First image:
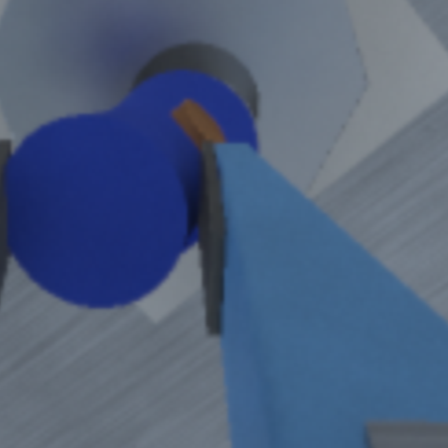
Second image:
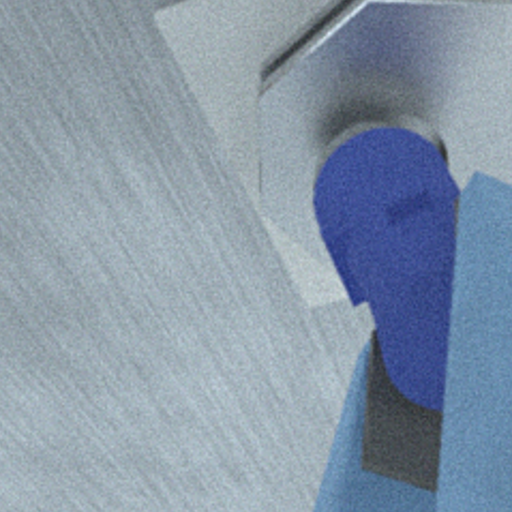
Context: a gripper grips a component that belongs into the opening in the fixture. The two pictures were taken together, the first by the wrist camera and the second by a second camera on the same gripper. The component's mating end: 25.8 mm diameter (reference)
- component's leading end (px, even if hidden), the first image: (195, 137)
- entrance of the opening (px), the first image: (193, 107)
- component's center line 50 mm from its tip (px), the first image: (118, 193)
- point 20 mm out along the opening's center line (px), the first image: (198, 136)
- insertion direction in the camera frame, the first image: [-0.01, -0.36, 0.93]
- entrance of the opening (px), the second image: (387, 167)
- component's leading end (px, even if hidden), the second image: (370, 178)
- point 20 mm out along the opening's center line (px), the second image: (393, 224)
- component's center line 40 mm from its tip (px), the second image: (428, 265)
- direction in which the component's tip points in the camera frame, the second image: [-0.22, -0.53, 0.82]
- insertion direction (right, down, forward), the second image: [-0.02, -0.72, 0.69]
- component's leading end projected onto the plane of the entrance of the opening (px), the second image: (369, 161)
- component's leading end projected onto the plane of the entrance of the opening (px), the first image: (194, 128)
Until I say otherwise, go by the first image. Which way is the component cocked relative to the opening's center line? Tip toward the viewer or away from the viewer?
away
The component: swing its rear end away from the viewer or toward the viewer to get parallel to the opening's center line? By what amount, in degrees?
away, 9 deg
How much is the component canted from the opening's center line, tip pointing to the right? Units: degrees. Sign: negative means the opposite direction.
15
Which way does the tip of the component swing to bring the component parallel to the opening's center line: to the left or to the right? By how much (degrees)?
left, 15 deg
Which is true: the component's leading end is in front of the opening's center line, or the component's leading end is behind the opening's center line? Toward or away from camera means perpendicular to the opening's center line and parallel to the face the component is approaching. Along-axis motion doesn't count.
behind
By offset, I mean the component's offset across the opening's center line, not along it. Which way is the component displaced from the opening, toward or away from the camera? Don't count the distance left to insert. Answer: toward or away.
away
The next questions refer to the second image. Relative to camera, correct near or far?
Far
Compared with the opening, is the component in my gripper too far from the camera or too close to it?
It's too close to the camera.
